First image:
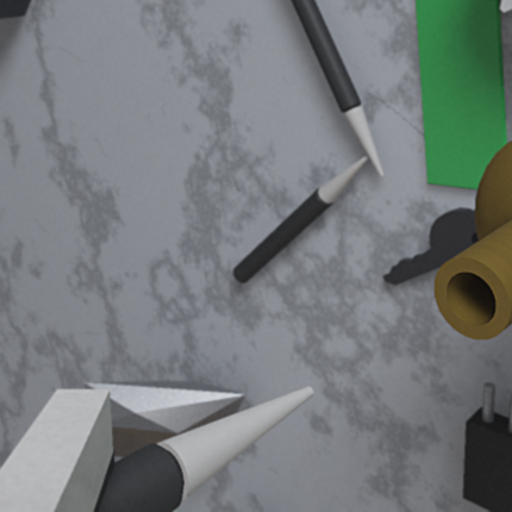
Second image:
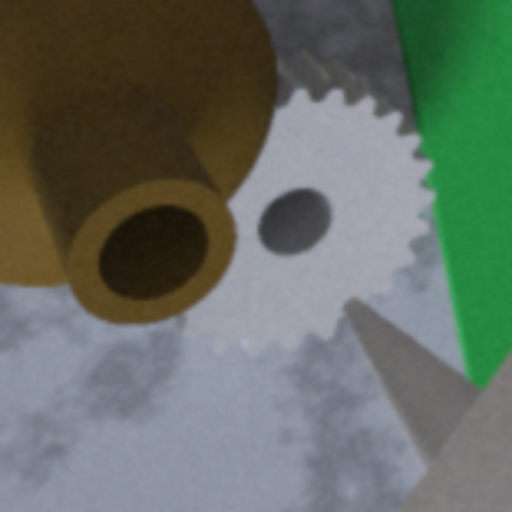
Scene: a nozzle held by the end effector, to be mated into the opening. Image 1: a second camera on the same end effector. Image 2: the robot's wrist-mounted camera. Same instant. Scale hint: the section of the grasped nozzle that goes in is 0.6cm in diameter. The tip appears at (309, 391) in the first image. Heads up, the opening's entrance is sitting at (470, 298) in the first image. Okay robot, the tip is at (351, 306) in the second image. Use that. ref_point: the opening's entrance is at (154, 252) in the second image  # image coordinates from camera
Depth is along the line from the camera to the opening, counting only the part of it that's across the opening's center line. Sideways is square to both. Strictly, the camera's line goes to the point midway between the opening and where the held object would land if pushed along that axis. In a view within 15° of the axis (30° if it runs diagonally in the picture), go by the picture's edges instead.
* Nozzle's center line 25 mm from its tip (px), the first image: (136, 491)
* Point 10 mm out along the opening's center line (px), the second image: (182, 309)
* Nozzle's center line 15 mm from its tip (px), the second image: (444, 416)
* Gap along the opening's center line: 25.1 mm
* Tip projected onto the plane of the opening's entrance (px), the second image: (257, 169)
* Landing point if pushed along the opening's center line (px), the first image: (421, 312)

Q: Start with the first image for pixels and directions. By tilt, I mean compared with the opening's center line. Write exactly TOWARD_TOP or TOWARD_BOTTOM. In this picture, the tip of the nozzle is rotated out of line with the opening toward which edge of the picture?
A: TOWARD_BOTTOM

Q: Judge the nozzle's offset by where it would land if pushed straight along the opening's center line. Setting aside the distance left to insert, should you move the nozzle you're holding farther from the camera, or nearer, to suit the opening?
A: Nearer

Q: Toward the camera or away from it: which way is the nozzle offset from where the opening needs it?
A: Away

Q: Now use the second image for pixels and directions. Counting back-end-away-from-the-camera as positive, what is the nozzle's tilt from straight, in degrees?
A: 3 degrees
